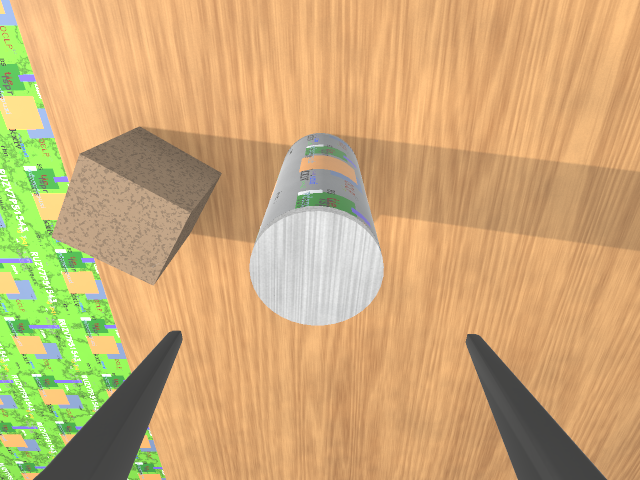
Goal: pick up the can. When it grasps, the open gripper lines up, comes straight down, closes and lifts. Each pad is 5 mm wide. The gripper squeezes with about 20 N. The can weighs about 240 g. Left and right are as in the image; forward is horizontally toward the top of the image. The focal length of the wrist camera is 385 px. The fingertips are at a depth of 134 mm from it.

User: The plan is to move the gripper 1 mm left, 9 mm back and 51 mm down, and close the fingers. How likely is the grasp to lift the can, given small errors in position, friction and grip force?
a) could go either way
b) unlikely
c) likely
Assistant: a
